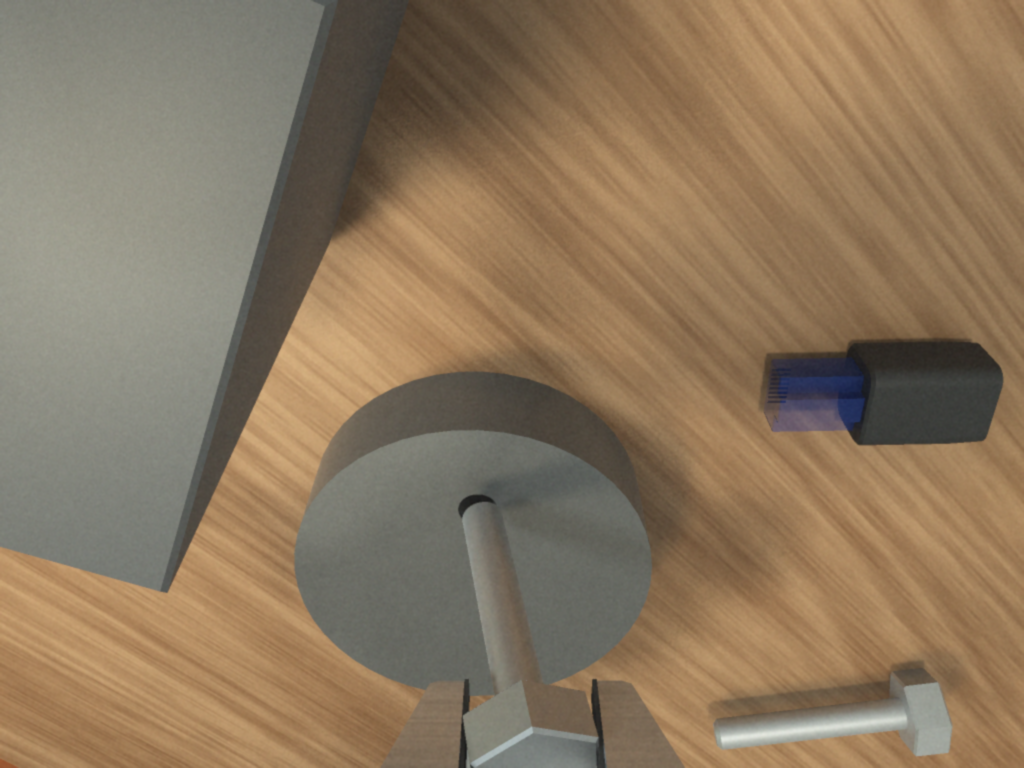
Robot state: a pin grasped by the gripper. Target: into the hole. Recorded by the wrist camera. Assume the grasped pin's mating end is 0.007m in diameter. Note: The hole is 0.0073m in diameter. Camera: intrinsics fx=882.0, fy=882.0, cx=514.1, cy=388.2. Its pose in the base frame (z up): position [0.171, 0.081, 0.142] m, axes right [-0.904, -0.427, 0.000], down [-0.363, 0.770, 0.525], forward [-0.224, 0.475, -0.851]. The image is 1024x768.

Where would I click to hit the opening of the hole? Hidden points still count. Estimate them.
[478, 510]
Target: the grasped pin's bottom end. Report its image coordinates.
[481, 514]
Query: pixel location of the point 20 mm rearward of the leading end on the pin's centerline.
[499, 596]
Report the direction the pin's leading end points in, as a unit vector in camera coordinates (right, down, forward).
[-0.17, -0.53, 0.83]
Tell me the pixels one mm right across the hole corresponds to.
5.5
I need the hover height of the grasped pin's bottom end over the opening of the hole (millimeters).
3.9
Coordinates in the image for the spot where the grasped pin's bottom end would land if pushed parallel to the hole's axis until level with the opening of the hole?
[482, 499]
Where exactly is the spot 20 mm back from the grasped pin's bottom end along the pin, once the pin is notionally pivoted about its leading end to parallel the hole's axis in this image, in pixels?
[477, 596]
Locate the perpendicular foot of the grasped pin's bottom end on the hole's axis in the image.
[477, 524]
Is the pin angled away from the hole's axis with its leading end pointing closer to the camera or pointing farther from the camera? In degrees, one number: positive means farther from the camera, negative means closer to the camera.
-0.2
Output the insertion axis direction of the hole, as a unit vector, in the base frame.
[0.00, 0.00, -1.00]
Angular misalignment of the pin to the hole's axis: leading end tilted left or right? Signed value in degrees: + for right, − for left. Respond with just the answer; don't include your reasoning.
-9.8
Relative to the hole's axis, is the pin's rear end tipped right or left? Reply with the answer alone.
right
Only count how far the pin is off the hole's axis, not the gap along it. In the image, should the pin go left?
Yes
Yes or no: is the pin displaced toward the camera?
Yes
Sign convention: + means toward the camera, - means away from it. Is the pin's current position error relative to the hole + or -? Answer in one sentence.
The error is +.
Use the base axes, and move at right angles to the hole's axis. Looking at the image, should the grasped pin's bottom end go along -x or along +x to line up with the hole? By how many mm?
0.3 mm -x
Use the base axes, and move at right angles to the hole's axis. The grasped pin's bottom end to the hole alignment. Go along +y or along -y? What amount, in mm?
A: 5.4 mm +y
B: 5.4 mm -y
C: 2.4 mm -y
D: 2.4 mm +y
D
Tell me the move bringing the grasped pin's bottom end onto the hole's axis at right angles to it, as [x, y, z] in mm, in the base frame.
[-0.3, 2.4, 0.0]
